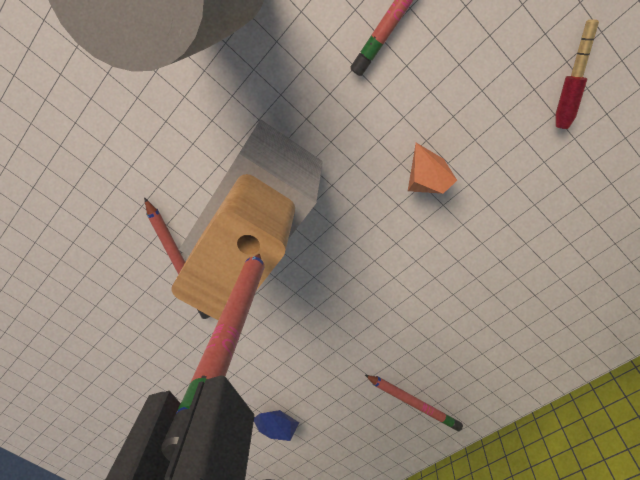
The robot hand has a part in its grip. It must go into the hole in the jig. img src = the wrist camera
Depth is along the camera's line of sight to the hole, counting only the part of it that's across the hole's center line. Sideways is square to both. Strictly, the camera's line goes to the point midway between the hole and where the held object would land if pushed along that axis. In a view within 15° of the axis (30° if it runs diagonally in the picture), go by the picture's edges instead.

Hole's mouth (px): (248, 244)
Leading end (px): (259, 254)
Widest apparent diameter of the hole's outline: 23 px
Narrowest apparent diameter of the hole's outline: 19 px
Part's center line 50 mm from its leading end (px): (234, 315)
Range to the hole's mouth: 21.3 cm
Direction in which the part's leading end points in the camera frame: [0.05, -0.40, 0.91]
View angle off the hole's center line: 33°
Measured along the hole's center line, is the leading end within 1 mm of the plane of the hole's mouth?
No
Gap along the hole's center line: 4.7 mm
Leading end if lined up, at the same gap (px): (246, 250)
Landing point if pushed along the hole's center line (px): (260, 249)
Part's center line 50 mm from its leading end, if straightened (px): (234, 328)
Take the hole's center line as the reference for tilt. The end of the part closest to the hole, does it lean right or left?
It leans right.
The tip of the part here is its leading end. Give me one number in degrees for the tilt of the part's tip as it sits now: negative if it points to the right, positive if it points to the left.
-2°
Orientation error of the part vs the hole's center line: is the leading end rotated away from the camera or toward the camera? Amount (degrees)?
Away, 6°
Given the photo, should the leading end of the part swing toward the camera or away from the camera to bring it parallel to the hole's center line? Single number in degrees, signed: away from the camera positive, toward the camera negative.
-6
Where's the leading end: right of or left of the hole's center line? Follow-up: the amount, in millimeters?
Right, 6.0 mm
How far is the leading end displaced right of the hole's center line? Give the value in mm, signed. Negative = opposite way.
6.0
